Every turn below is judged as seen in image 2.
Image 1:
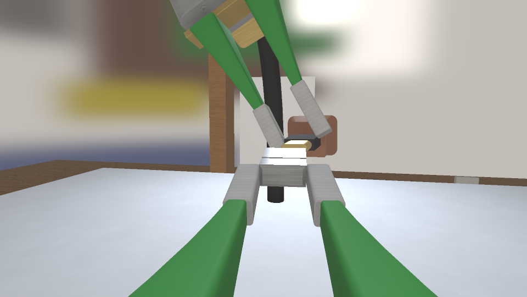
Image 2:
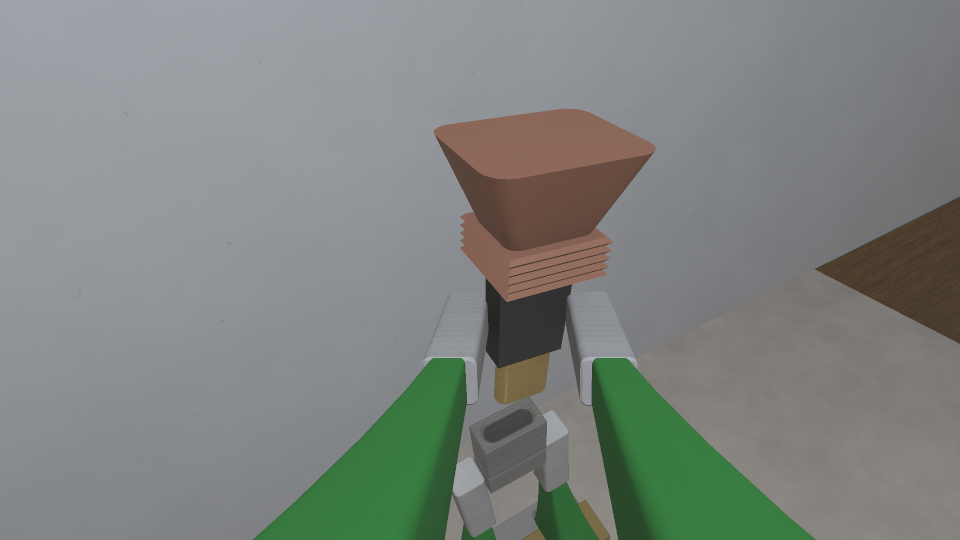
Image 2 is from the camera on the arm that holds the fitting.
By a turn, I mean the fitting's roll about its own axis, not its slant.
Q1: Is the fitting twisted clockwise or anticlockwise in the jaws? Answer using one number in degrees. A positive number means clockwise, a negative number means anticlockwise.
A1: -29

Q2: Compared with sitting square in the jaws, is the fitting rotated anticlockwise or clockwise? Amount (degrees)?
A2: Anticlockwise, 29°

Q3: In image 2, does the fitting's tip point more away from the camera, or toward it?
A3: Away
